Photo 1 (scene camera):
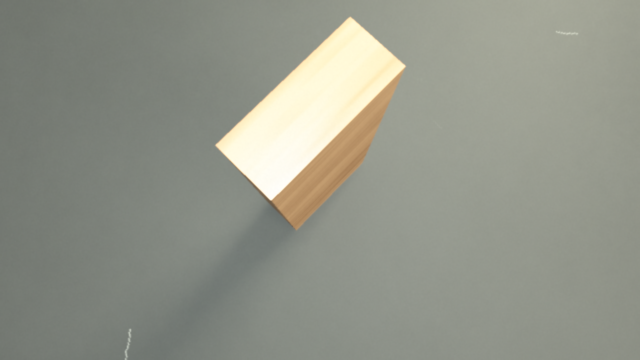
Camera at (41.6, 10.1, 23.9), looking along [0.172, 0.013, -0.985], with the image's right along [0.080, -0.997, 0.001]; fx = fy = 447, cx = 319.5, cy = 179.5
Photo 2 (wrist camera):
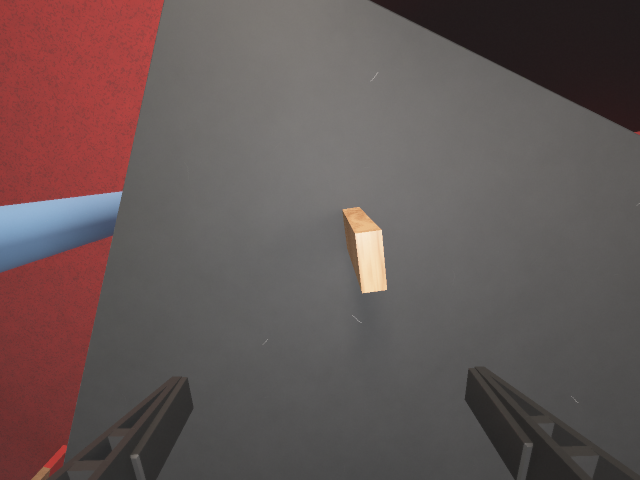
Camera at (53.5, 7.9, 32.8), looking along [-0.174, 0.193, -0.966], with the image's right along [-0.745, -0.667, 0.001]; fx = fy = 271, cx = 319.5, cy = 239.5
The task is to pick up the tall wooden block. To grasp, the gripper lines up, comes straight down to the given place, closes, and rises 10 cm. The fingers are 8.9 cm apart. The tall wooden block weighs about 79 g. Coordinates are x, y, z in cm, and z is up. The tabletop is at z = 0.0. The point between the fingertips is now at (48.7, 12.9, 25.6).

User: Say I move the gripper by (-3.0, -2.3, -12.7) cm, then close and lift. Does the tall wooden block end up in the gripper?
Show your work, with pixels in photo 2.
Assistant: Open fingertips: (314, 264) and (428, 260)
Their height above the table: 12.8 cm
Way in: clear.
Between the pads: nothing. They close 0.4 cm short of it.
Answer: No

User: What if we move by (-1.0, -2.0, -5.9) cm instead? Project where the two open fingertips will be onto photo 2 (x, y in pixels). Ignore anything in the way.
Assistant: (280, 288) and (448, 282)

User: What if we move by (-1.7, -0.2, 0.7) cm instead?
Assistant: (231, 434) and (519, 425)

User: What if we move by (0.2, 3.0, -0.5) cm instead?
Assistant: (146, 428) and (390, 421)
